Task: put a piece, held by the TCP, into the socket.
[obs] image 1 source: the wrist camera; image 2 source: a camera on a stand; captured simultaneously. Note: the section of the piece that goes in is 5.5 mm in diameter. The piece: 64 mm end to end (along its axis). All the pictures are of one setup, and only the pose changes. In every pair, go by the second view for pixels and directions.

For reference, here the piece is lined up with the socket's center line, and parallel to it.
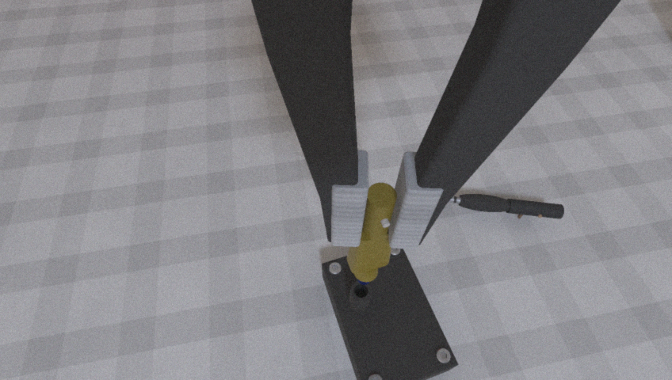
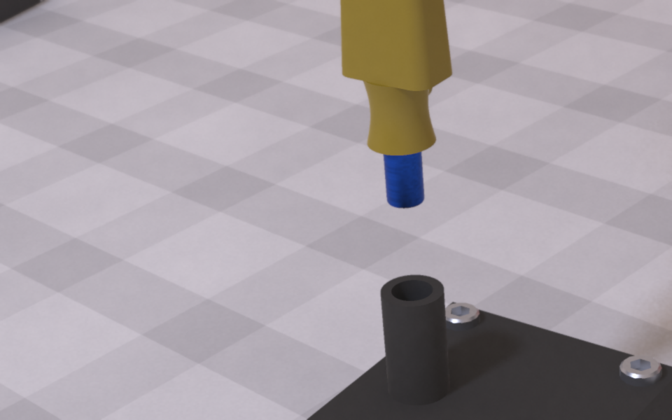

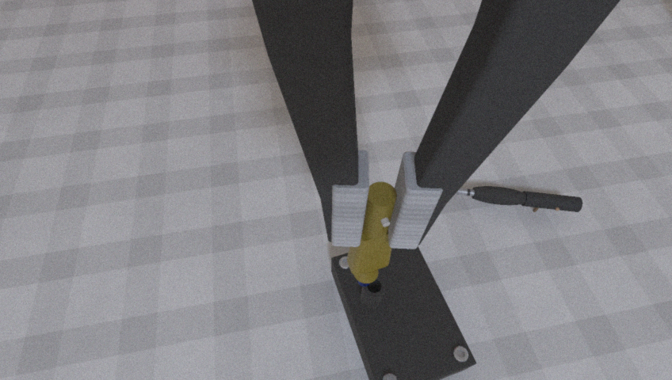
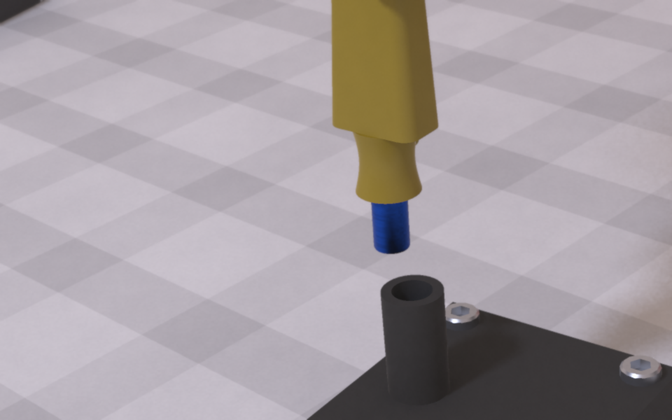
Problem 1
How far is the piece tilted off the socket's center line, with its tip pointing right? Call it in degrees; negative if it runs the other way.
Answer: -1
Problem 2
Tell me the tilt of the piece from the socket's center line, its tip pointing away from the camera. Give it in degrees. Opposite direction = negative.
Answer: -1
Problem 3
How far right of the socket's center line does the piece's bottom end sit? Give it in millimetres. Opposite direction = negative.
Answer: -2.5
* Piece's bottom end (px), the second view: [392, 246]
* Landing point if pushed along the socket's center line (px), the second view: [394, 277]

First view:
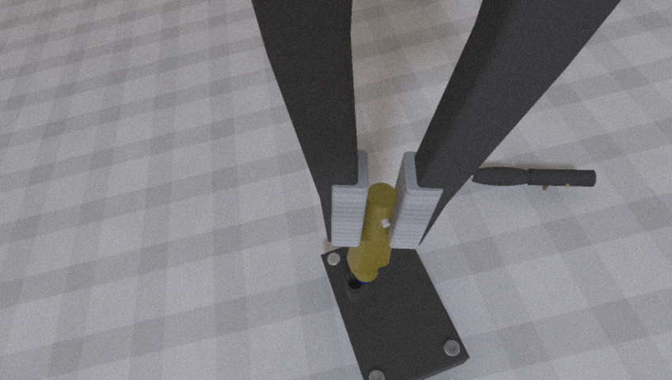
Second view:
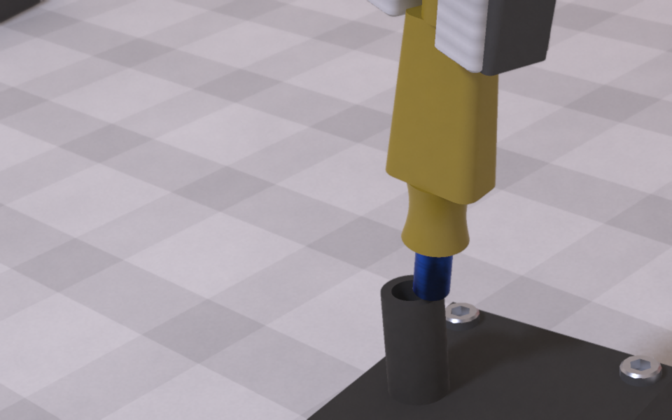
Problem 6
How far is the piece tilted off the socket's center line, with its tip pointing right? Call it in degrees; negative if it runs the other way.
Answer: -7
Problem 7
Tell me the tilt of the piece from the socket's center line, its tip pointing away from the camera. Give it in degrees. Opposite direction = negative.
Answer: 6
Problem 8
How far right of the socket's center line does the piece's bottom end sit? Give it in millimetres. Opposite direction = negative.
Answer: 2.8
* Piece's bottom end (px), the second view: [431, 290]
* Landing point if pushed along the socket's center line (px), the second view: [431, 297]

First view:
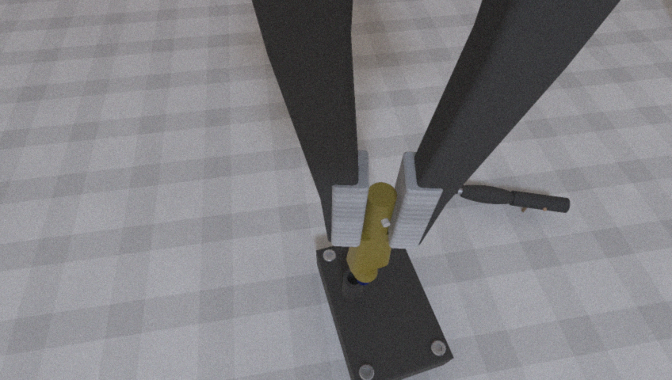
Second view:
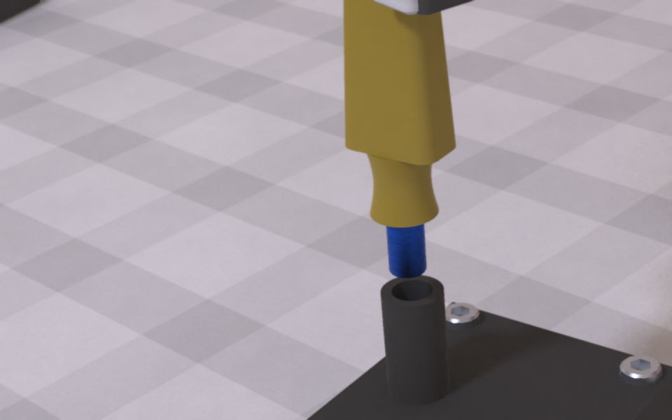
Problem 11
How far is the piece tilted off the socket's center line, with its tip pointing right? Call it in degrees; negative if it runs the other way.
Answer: 0
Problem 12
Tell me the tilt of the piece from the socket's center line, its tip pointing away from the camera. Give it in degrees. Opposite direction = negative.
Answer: 0
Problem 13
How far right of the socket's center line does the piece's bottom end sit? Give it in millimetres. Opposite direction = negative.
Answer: -0.4
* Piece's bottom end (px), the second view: [407, 269]
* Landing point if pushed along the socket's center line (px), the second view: [410, 305]

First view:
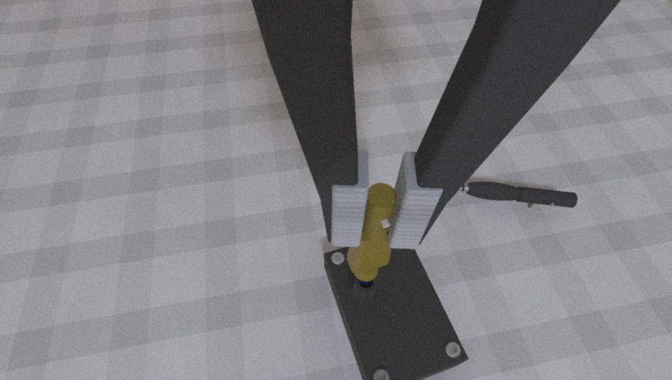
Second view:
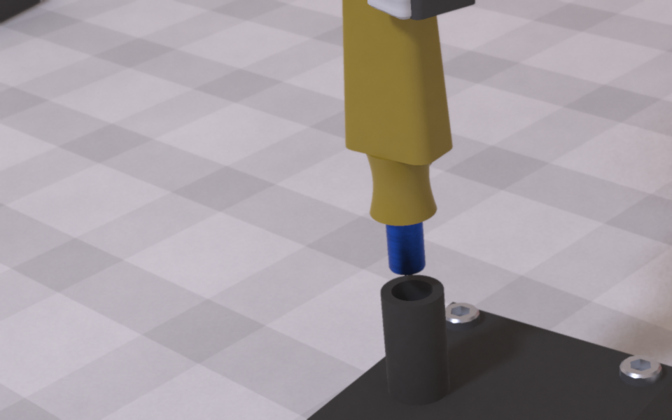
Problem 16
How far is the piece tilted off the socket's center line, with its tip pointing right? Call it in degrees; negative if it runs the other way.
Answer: 0
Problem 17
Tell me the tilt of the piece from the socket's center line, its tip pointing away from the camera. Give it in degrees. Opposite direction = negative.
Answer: 0
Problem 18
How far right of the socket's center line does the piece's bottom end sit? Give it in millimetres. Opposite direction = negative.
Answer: -0.5
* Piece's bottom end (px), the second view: [407, 266]
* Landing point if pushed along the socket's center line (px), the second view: [408, 287]
